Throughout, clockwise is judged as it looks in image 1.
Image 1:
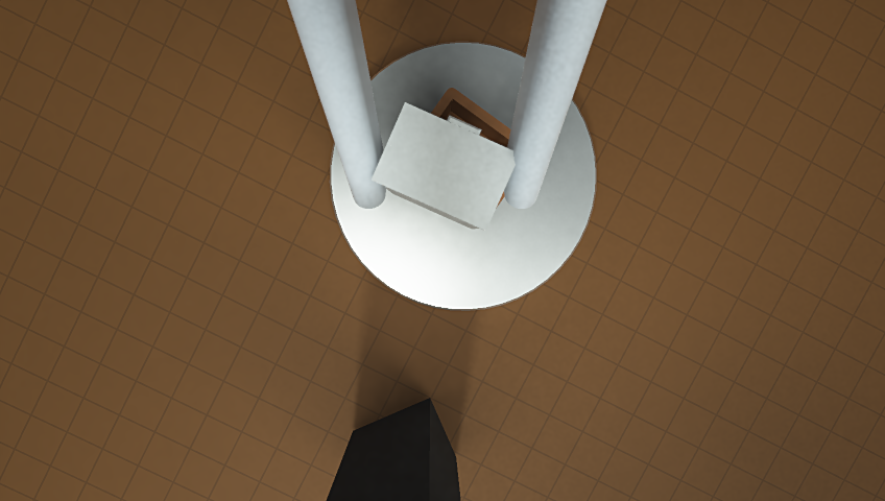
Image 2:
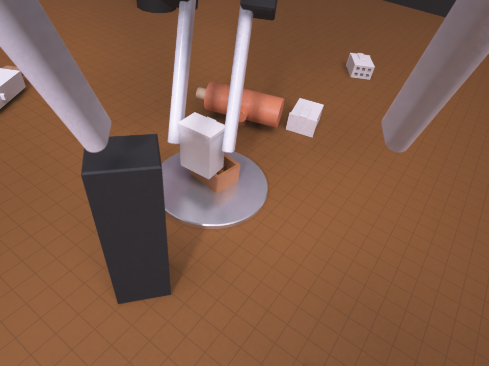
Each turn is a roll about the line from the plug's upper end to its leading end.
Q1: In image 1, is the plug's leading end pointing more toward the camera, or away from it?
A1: away

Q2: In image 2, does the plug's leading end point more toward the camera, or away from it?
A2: away

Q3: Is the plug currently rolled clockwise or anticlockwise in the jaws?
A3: clockwise
